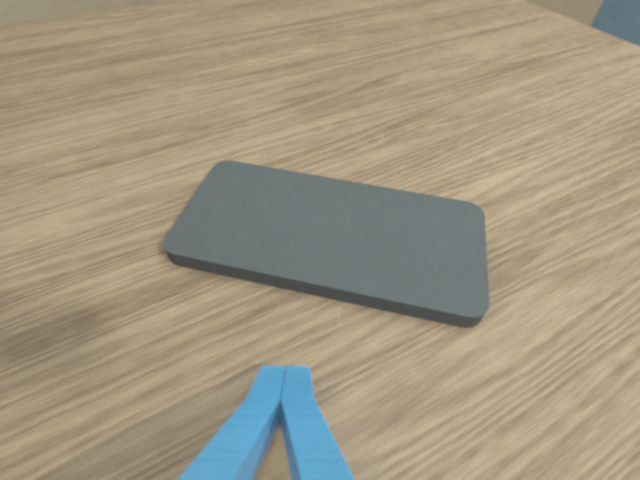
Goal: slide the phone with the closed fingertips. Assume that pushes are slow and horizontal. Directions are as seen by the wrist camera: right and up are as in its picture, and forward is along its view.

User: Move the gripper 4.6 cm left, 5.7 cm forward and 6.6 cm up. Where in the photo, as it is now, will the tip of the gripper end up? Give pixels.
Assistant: (207, 214)

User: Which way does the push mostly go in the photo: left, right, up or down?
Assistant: up

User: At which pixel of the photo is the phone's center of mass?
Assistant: (330, 231)

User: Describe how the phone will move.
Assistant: It slides, and turns clockwise by about 20° (seen from above).

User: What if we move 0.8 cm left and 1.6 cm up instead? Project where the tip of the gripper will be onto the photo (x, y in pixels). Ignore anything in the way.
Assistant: (264, 335)

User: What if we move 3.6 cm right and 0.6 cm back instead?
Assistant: (382, 383)

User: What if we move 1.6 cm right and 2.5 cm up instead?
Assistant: (327, 311)
